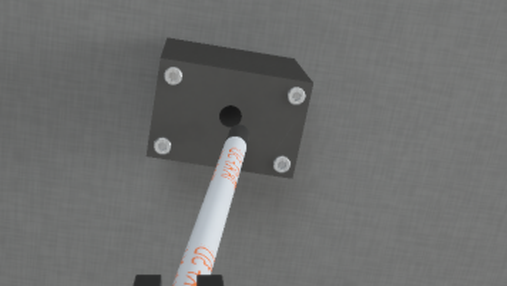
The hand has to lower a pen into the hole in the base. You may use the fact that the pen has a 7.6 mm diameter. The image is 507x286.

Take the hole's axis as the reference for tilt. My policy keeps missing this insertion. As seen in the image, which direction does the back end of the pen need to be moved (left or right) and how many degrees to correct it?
Right, 11 degrees
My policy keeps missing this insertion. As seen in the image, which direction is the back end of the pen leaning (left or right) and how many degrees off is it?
Left, 11 degrees
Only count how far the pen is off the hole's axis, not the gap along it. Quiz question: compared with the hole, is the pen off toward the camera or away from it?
Away from it
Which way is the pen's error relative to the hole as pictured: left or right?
Right
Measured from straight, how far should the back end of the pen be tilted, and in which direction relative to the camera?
3°, toward the camera
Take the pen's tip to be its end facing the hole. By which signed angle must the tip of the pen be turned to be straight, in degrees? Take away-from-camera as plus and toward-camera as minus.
+3°
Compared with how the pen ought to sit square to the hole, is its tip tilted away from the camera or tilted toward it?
Toward it
